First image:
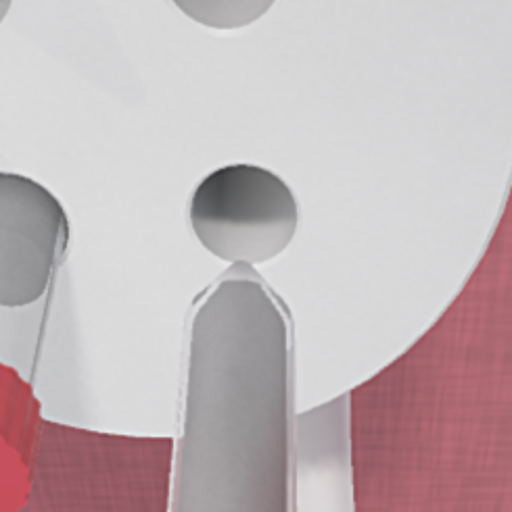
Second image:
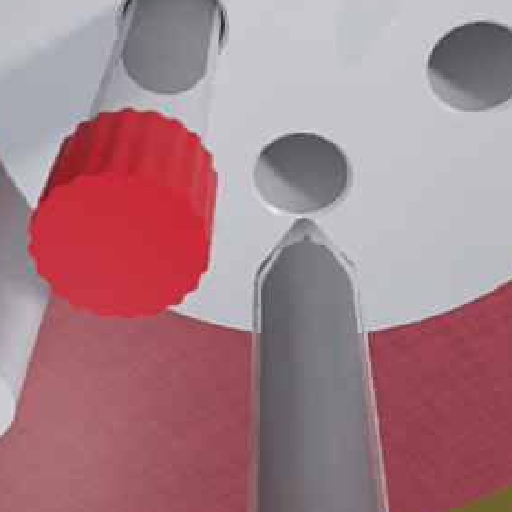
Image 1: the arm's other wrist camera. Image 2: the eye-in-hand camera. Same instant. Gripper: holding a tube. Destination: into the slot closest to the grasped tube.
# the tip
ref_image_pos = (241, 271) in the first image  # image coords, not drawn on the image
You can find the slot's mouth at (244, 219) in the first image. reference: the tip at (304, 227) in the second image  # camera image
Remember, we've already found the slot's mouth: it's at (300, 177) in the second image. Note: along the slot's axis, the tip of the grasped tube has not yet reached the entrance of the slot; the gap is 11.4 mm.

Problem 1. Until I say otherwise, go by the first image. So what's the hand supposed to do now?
It's lined up and straight, so guide it straight in.
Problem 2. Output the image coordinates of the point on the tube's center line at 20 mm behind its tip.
(237, 383)
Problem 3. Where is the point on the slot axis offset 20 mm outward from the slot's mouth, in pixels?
(241, 318)
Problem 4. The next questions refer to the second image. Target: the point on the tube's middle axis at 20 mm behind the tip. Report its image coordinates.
(309, 345)
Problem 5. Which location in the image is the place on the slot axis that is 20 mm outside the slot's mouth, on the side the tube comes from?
(305, 275)
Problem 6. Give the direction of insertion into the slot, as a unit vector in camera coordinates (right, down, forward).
[0.00, -0.42, 0.91]
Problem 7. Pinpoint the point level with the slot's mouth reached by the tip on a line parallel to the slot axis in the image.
(301, 175)
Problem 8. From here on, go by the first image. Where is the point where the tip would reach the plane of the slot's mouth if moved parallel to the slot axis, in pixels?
(243, 217)
